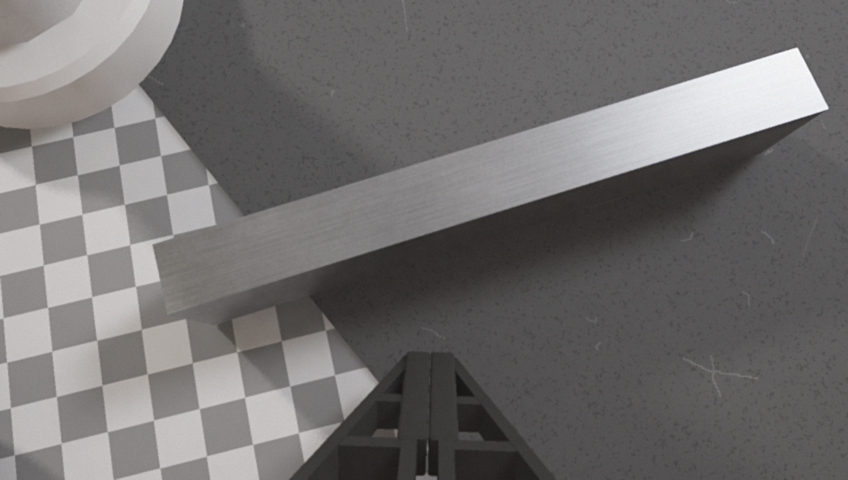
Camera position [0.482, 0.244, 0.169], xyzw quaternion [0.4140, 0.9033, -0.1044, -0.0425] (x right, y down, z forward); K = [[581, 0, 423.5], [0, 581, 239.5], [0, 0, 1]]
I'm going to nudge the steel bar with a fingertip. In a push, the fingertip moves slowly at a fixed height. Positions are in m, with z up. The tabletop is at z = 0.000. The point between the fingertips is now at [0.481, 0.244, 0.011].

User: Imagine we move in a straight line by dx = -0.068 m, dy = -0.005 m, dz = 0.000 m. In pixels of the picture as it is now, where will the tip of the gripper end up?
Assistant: [572, 170]

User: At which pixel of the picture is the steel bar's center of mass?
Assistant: [491, 193]

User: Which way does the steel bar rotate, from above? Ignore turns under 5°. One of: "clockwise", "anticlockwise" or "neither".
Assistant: anticlockwise

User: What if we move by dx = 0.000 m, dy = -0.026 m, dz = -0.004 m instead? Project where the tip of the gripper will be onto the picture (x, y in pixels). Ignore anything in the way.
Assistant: [359, 305]

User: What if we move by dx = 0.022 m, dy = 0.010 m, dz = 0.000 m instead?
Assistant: [402, 461]

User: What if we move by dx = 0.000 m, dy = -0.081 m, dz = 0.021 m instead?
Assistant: [183, 149]

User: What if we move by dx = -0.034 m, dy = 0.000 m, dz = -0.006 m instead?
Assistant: [508, 274]

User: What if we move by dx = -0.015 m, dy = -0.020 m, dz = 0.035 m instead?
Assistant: [406, 248]
